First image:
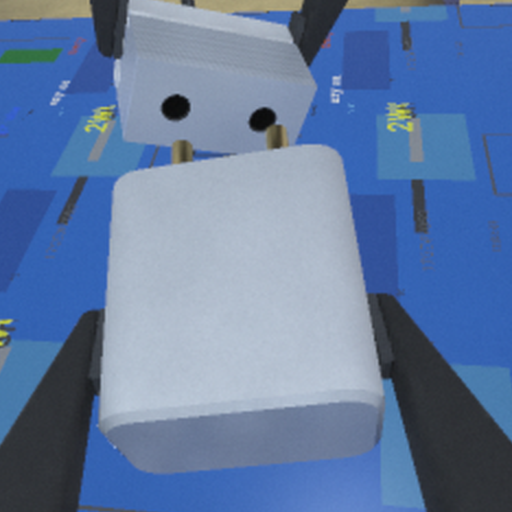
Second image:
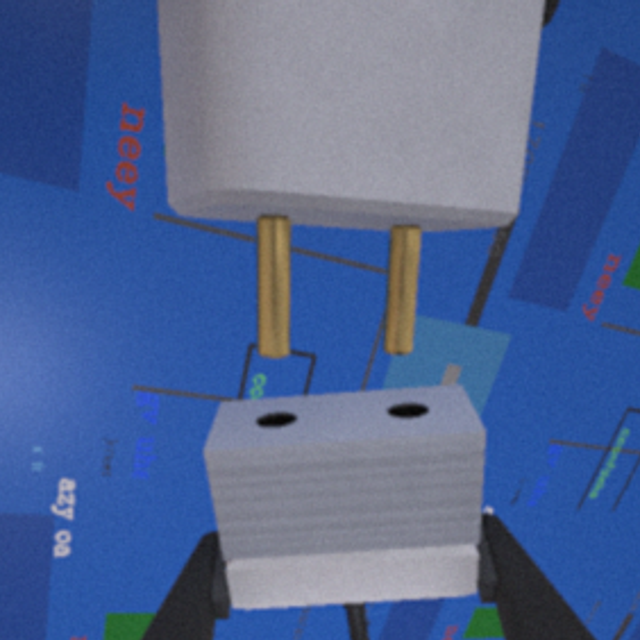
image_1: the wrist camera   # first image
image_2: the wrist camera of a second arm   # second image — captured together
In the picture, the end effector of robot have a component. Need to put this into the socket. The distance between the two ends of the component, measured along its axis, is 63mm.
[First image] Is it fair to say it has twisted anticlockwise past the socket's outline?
Yes
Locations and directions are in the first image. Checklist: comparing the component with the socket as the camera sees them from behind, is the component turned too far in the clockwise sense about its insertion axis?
No
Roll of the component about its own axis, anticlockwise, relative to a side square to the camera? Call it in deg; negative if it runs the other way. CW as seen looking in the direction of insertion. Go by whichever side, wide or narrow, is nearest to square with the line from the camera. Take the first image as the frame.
7
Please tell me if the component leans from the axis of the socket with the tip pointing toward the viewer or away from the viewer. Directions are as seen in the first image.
toward
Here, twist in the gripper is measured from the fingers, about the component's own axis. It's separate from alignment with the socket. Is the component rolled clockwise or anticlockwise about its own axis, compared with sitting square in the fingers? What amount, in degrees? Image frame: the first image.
7° anticlockwise
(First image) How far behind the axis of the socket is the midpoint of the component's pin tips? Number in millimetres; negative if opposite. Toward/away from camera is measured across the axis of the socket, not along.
-0.1
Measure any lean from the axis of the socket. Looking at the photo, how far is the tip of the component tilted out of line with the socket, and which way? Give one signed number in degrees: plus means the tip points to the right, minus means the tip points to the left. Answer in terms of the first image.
10°
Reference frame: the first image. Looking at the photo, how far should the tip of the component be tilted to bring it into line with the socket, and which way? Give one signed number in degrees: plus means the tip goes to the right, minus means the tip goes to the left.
-10°
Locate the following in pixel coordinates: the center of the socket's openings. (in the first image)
[220, 114]
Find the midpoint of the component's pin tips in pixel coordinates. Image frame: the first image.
[228, 138]
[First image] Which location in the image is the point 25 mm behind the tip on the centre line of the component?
[234, 238]
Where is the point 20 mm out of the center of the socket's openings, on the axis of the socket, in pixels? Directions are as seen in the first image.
[239, 174]
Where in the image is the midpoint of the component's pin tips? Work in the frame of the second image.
[338, 355]
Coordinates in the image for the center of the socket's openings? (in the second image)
[341, 415]
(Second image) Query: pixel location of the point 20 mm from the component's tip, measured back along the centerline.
[344, 190]
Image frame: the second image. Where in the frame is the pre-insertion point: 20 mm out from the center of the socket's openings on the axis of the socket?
[332, 267]
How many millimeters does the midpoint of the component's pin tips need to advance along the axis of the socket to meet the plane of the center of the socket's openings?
8.8 mm
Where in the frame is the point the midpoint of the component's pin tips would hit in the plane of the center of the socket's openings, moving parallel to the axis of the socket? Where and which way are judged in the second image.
[341, 415]
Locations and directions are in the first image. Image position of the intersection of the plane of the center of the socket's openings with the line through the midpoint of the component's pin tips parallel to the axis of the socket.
[220, 113]
